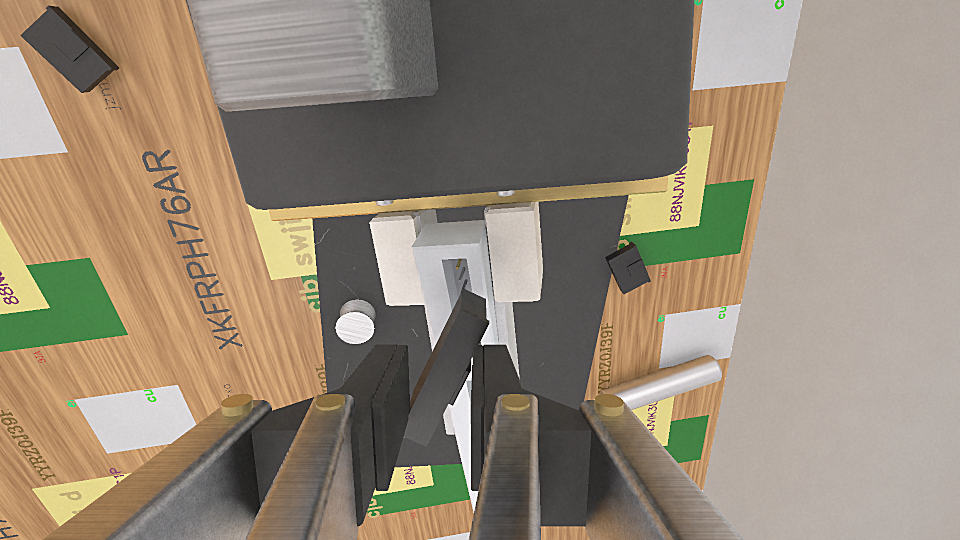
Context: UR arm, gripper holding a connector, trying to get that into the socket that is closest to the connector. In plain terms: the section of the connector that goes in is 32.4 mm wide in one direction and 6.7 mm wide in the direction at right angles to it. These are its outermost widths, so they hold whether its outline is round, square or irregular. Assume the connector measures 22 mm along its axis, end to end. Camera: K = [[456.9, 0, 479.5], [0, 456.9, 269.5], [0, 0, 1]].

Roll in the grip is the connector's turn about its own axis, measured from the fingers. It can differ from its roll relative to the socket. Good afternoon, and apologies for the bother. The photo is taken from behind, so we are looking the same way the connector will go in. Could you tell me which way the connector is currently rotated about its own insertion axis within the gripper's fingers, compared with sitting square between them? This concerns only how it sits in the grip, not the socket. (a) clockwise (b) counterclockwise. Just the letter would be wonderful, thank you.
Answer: a
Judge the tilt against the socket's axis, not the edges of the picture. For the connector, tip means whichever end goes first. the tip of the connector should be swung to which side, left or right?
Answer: right
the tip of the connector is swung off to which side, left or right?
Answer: left
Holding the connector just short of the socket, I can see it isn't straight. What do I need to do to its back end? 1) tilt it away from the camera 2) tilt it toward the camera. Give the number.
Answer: 1
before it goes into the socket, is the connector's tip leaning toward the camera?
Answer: no
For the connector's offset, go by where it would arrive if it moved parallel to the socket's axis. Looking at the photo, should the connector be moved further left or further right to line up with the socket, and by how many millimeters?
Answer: Further right, 0.8 mm
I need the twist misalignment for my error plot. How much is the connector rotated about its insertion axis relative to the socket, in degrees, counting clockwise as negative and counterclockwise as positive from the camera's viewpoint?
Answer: -32.2°
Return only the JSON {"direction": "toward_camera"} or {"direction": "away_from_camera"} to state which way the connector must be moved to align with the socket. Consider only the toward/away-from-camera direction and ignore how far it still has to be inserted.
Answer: {"direction": "toward_camera"}
